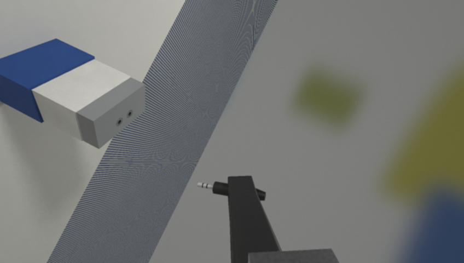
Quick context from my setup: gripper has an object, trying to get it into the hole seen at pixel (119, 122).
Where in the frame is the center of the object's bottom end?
(197, 184)

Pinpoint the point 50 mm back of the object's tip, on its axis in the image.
(262, 195)

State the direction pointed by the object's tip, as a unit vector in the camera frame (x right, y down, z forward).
[-0.95, -0.10, 0.29]

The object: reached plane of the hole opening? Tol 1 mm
No

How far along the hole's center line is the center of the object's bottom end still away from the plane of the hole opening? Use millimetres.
84.5 mm

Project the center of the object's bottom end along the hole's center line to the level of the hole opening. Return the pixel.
(106, 137)

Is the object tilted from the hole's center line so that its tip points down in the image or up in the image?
Down

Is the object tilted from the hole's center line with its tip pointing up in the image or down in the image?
Down

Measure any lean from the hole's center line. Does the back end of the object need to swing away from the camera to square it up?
Yes

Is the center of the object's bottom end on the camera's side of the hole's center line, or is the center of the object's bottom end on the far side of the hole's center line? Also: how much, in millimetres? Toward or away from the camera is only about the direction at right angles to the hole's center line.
Camera's side, 5.0 mm
